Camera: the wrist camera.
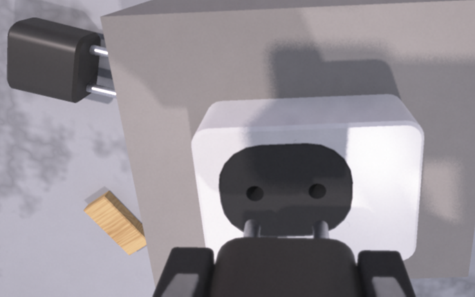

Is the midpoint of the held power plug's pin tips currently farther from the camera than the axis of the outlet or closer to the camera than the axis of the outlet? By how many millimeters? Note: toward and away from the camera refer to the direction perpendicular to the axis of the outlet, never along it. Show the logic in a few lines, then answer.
Tip at (286, 225), outlet at (286, 192)
Gap along the axis ≈ 10.5 mm
Pushed straight in, it lands at (286, 203)
Its miss has a component of 11.2 px farther from the camera
Scale that way ≈ 2.81 px/mm
Offset = 11.2 / 2.81 = 4.0 mm
Answer: farther, 4.0 mm

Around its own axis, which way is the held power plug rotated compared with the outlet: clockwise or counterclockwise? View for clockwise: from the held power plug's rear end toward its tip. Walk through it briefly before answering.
Across its tip, its midline runs from (245, 224) to (327, 225)
Matched to the outlet, that would run from (245, 226) to (327, 223)
So it's rolled about 4° clockwise
Answer: clockwise

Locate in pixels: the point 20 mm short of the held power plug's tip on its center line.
(285, 278)

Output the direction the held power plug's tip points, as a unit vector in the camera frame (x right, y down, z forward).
[0.00, -0.34, 0.94]

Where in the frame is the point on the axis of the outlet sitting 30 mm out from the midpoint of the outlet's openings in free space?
(284, 263)
